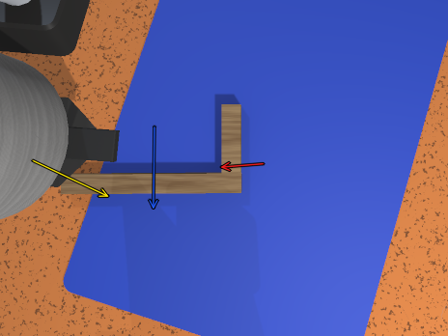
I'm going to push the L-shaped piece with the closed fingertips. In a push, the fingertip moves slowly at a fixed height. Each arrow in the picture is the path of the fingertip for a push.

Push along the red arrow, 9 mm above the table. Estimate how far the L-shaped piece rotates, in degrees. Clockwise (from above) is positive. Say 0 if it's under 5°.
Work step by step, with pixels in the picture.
The push goes from (263, 163) to (221, 167).
In the picture, it goes mostly left.
The center of mass is at (175, 170).
The push's line passes through the center of mass.
Pushing left, through the center of mass, slides it with almost no turn.
Answer: 0
